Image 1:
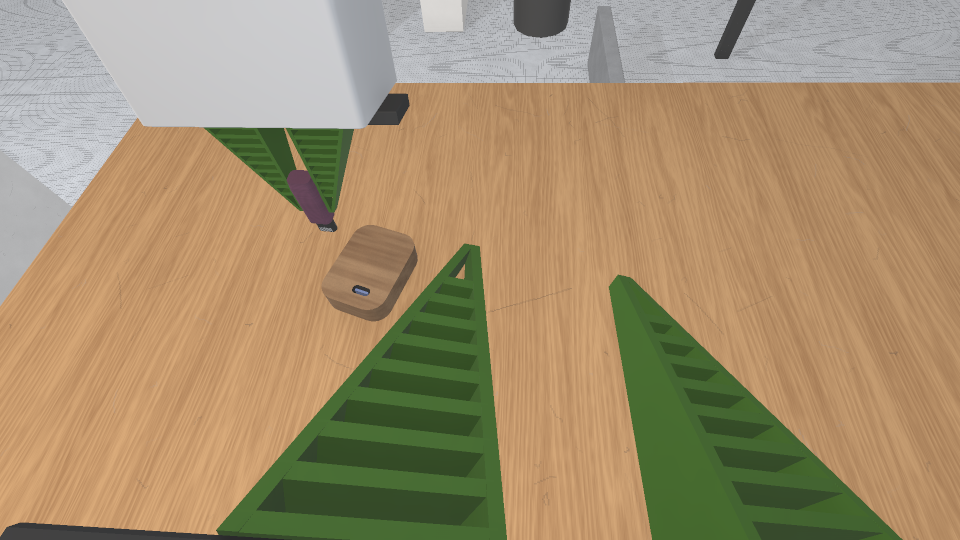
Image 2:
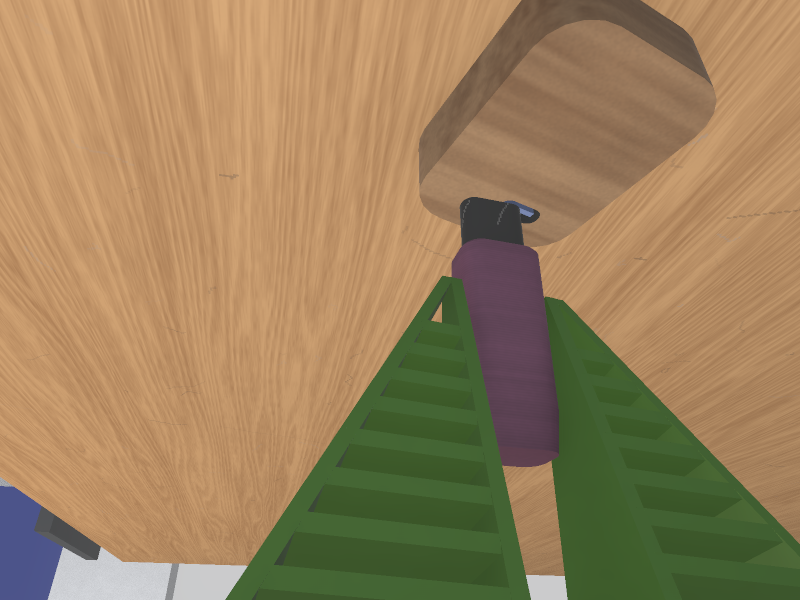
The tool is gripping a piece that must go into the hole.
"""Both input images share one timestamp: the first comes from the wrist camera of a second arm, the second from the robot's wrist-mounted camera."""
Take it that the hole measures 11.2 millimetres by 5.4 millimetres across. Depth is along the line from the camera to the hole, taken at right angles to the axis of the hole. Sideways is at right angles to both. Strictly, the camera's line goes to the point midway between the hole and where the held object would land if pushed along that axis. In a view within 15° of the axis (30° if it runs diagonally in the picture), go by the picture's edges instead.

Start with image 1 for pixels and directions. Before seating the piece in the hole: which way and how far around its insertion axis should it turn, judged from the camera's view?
clockwise 14°

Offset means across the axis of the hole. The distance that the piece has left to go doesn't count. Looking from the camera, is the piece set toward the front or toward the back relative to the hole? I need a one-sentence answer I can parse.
It is set toward the back.

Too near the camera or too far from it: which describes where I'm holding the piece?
Too far from it.

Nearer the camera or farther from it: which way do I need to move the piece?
Nearer the camera.
